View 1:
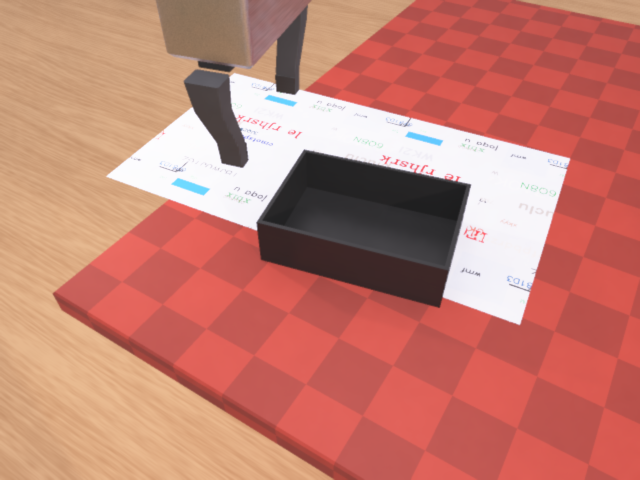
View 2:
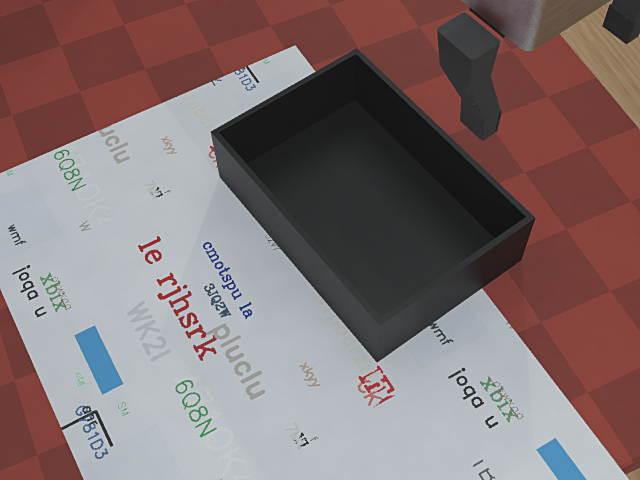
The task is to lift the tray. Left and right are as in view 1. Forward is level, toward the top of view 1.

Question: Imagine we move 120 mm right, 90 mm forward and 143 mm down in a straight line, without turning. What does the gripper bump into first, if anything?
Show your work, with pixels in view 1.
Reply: Path of the gripper's tip: [263, 123] to [392, 190]
Height above the table: 162 mm to 18 mm
Nothing is in the way.
Answer: Nothing
